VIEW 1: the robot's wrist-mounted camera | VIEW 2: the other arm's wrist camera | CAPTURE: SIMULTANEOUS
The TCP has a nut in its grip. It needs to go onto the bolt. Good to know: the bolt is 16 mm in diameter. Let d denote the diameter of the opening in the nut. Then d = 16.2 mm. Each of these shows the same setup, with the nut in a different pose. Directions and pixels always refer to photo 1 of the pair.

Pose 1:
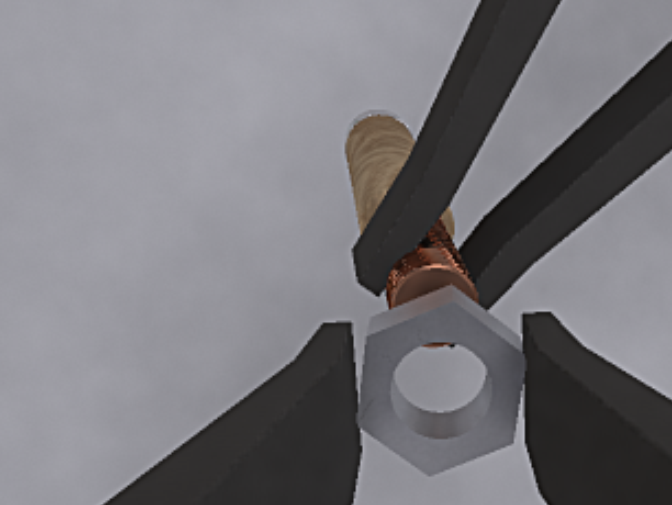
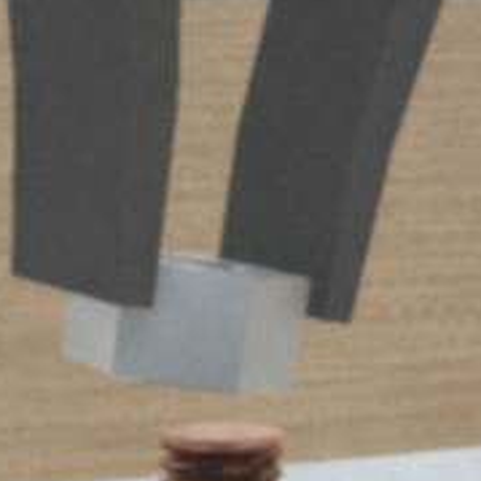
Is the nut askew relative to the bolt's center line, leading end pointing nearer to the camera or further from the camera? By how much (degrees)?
further, 8 degrees
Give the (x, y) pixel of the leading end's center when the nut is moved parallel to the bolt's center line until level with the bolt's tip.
(435,353)

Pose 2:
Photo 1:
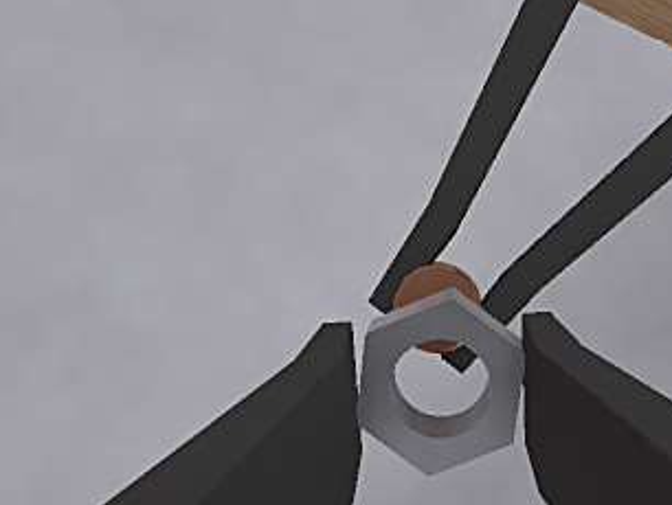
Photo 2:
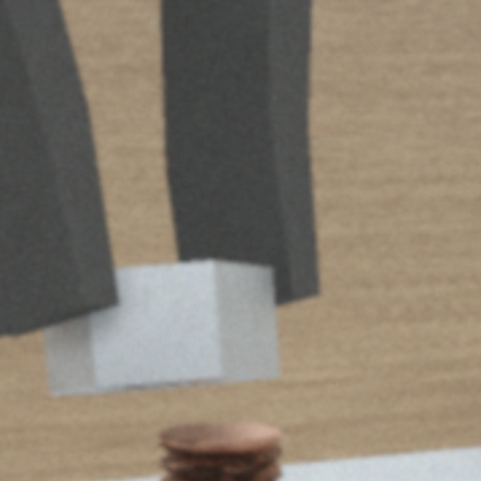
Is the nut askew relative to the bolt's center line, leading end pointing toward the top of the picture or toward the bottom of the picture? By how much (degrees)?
up, 9 degrees
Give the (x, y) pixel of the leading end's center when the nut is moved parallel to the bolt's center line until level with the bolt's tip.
(441,369)

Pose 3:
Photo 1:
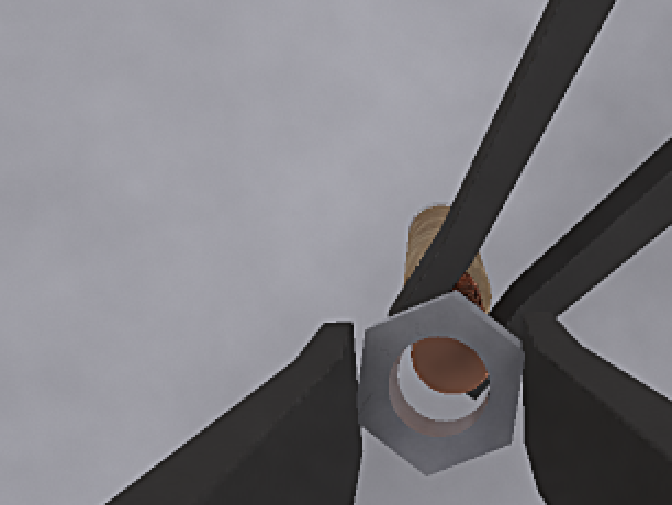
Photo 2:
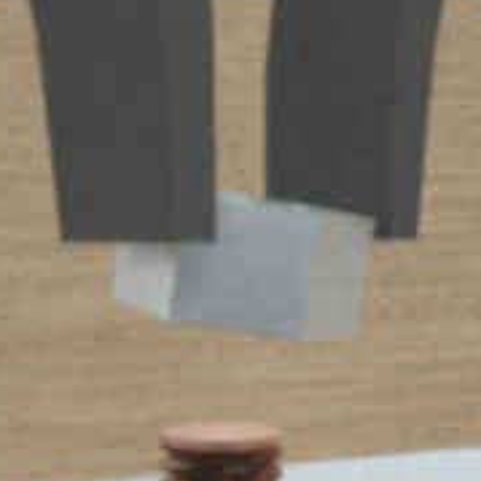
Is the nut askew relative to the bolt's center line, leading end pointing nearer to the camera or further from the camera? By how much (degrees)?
further, 9 degrees
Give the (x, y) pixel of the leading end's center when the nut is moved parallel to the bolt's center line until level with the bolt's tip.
(443,354)

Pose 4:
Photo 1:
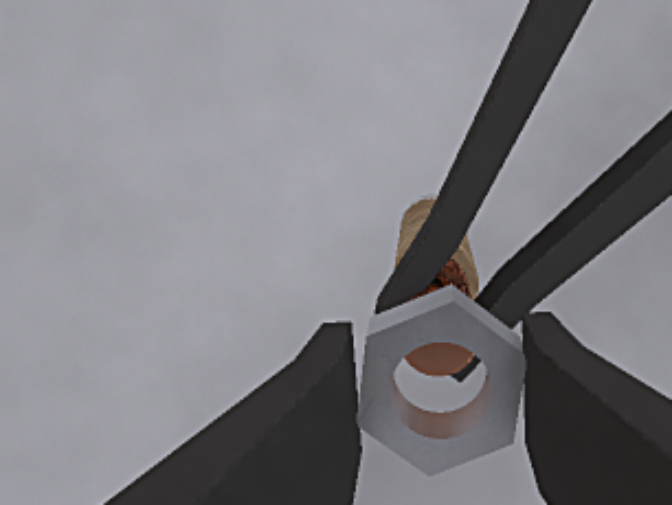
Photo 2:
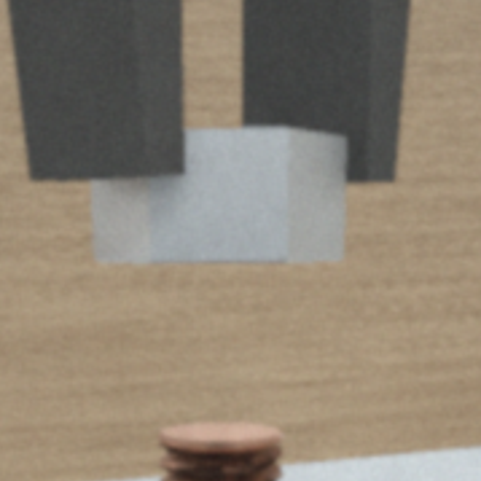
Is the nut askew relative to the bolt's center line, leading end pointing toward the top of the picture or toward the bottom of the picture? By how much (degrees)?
0 degrees
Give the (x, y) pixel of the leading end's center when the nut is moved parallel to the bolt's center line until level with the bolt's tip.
(438,338)
